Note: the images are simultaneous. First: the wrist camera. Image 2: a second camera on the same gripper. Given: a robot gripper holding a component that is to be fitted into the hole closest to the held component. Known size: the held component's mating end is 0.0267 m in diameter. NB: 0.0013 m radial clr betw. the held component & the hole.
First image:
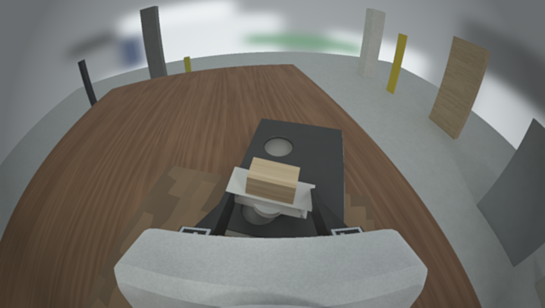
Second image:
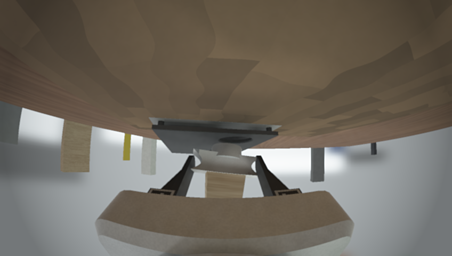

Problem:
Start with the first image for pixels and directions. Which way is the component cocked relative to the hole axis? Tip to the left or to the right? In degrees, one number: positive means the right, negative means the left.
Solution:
-4
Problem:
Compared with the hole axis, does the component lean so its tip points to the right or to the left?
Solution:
Left
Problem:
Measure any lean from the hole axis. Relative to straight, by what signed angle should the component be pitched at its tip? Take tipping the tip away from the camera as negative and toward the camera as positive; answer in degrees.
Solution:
+9°
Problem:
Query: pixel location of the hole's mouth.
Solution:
x=259, y=207
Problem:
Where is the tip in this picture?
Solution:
x=269, y=202
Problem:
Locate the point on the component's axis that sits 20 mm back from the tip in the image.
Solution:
x=271, y=191
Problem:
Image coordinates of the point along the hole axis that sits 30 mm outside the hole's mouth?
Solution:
x=257, y=186
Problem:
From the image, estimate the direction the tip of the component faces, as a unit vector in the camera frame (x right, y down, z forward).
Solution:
[-0.07, 0.59, 0.81]
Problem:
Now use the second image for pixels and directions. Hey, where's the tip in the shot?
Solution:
x=226, y=147
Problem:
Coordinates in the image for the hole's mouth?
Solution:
x=235, y=140
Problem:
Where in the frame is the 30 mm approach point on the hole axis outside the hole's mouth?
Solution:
x=235, y=174
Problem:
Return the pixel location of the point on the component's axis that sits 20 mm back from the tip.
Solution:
x=225, y=169
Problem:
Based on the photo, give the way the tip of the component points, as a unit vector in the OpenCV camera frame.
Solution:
[0.07, -0.91, 0.40]
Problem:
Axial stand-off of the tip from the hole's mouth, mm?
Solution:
6.0 mm
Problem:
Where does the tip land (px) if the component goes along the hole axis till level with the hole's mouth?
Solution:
x=226, y=140
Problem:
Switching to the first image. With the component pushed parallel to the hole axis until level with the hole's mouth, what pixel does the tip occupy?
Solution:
x=269, y=205
